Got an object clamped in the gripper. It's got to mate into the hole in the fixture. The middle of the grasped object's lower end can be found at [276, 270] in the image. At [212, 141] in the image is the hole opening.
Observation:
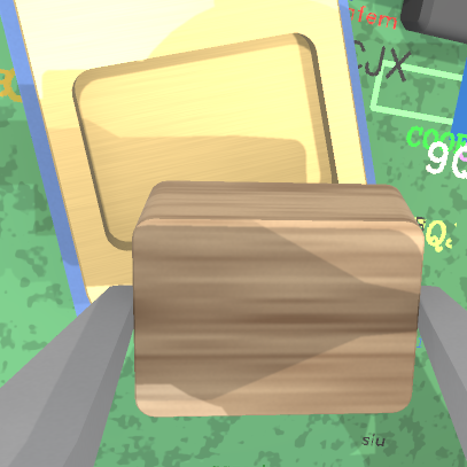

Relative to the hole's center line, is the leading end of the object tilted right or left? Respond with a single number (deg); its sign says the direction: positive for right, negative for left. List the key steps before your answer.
Leading end at [276, 270]
20 mm back along its center line: [278, 314]
If it were straight, that would be at [293, 305]
The difference has a component of 15.0 px left
At about 5.3 px/mm, that's 15.0 / 5.3 = 2.8 mm
Its rear end leans asin(2.8 / 20) = 8° that way, so its leading end points right
Answer: 8

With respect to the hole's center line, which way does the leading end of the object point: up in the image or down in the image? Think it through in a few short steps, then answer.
Leading end at [276, 270]
20 mm back along its center line: [278, 314]
If it were straight, that would be at [293, 305]
The difference has a component of 8.0 px down in the image
At about 5.06 px/mm, that's 8.0 / 5.06 = 1.6 mm
Its rear end leans asin(1.6 / 20) = 5° that way, so its leading end points up in the image
Answer: up

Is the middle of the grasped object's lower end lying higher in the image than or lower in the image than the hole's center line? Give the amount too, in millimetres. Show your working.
Leading end at [276, 270], hole at [212, 141]
Gap along the axis ≈ 20.8 mm
Pushed straight in, it lands at [261, 241]
Its miss has a component of 102.7 px down in the image
Scale that way ≈ 4.17 px/mm
Offset = 102.7 / 4.17 = 24.6 mm
Answer: 24.6 mm lower

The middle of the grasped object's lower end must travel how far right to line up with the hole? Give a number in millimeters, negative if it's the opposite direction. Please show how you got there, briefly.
Leading end at [276, 270], hole at [212, 141]
Gap along the axis ≈ 20.8 mm
Pushed straight in, it lands at [261, 241]
Its miss has a component of 46.9 px right
Scale that way ≈ 4.3 px/mm
Offset = 46.9 / 4.3 = 10.9 mm
Answer: -10.9

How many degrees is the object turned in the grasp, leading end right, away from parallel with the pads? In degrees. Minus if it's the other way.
0

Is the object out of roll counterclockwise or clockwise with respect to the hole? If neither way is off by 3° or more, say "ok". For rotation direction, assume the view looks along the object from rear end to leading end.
clockwise
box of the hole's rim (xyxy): [66, 29, 341, 255]
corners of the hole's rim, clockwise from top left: [66, 72], [313, 29], [341, 202], [110, 255]
